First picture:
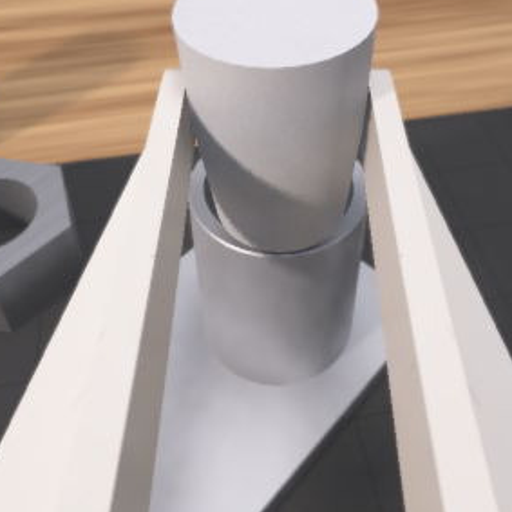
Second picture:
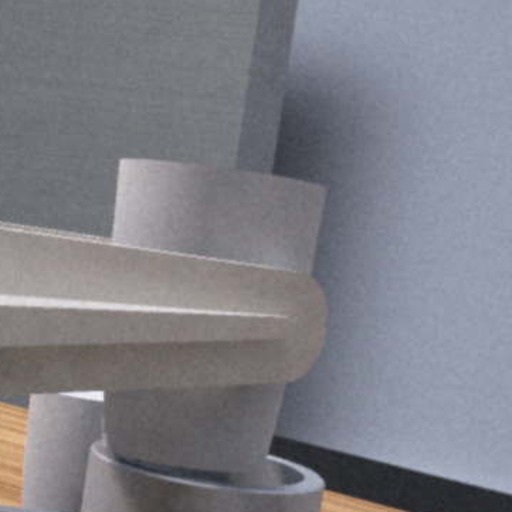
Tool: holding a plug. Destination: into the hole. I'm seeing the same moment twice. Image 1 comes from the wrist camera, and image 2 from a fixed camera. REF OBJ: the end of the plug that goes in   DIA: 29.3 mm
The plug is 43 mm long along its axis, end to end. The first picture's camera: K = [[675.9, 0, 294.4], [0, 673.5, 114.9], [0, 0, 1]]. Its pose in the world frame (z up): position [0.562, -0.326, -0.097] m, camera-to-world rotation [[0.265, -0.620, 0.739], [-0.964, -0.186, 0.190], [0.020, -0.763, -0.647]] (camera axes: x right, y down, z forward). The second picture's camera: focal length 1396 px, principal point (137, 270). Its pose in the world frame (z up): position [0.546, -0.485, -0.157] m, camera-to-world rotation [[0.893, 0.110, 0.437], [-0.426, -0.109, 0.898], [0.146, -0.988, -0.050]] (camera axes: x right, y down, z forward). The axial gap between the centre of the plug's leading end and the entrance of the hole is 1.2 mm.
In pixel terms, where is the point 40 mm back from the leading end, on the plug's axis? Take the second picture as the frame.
(220, 191)
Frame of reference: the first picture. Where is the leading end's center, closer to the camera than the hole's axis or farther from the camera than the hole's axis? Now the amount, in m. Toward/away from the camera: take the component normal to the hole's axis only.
Closer, 0.0059 m
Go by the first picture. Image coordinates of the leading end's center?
(281, 201)
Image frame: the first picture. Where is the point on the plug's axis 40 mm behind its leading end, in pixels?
(275, 23)
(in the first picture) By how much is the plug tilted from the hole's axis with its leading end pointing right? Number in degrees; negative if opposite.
+2
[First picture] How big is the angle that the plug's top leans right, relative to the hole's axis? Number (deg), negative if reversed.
-2
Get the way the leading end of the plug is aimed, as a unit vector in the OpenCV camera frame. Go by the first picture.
[0.01, 0.77, 0.63]
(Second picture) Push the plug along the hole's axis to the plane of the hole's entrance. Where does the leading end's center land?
(182, 463)
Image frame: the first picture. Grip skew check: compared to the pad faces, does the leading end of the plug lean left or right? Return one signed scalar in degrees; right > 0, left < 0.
+1
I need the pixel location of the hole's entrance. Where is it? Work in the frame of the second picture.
(207, 461)
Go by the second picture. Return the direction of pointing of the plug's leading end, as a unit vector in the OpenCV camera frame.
[-0.14, 0.99, 0.02]
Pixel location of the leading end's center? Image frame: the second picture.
(183, 455)
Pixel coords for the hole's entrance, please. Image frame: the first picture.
(278, 184)
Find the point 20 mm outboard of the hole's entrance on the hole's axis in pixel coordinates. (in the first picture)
(279, 107)
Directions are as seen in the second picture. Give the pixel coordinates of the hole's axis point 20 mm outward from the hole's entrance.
(227, 333)
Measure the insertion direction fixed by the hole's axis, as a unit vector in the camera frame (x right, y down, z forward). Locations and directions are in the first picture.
[-0.02, 0.76, 0.65]
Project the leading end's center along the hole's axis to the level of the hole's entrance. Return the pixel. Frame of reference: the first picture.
(281, 206)
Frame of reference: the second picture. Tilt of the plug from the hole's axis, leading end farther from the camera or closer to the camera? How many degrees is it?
Closer, 2°
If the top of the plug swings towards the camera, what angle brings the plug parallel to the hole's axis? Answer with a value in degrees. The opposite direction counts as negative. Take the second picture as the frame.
+2
